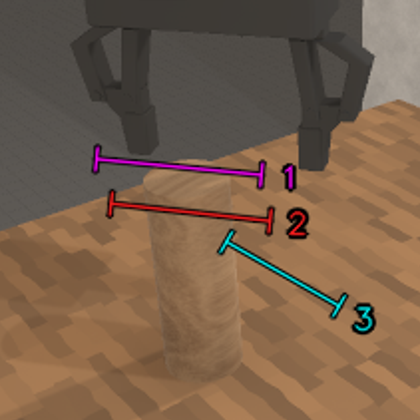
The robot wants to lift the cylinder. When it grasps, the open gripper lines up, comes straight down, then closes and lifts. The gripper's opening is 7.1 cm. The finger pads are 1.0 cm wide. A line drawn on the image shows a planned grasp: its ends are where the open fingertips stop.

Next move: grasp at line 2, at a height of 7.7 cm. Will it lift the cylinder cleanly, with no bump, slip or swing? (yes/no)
yes
